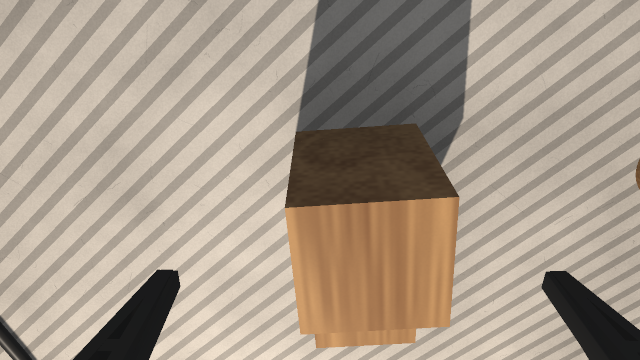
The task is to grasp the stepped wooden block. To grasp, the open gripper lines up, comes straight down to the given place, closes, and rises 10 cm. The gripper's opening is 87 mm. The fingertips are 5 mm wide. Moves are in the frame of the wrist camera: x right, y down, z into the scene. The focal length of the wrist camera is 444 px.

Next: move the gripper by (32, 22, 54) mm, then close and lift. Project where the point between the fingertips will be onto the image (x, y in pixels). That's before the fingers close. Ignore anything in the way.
(436, 305)

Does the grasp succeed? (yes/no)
no

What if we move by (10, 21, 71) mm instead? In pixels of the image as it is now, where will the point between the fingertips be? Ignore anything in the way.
(370, 292)

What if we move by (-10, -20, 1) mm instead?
(317, 194)

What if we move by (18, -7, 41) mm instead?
(405, 228)

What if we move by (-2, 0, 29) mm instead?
(345, 256)

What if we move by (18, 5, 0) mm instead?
(436, 299)
